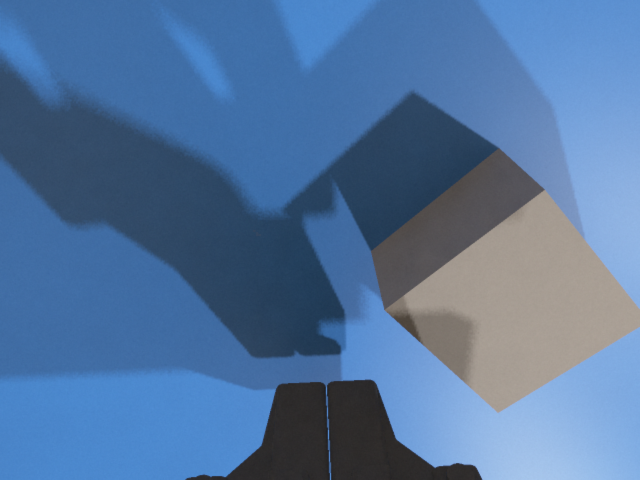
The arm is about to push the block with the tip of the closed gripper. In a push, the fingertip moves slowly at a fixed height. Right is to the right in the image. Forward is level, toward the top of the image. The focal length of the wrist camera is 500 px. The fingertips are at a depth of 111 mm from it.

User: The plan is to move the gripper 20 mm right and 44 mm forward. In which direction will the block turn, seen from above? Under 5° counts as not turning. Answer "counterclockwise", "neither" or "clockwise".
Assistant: clockwise

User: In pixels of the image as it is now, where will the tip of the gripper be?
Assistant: (439, 226)

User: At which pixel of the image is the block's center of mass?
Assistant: (498, 283)
